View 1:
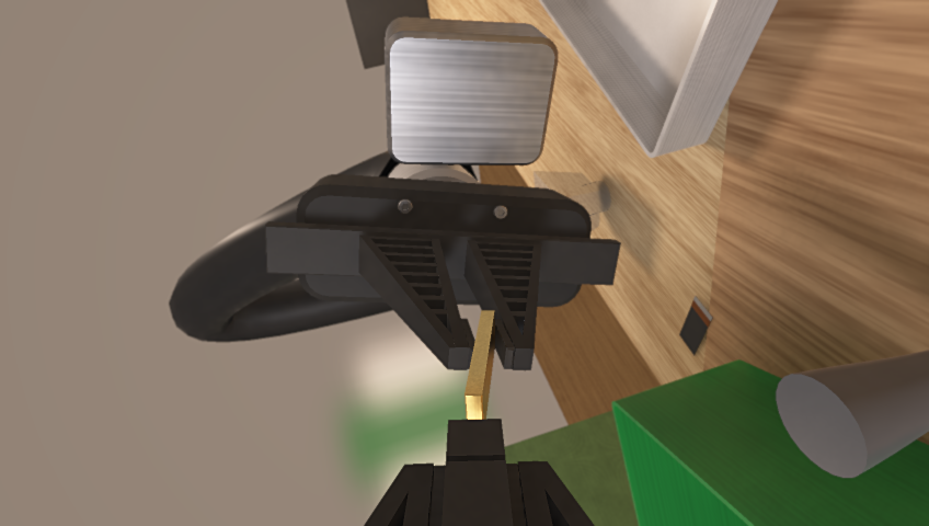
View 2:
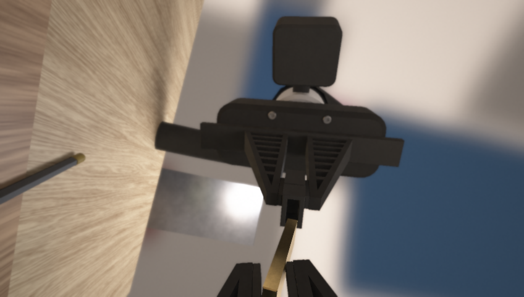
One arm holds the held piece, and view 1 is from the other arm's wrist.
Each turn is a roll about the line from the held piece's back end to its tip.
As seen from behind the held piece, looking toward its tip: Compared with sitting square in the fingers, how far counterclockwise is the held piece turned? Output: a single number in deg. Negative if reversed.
-9

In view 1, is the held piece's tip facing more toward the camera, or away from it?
Toward

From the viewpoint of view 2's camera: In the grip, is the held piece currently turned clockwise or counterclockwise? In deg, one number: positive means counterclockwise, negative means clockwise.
-9

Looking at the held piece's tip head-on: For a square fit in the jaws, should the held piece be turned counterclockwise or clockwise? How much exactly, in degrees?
9° clockwise
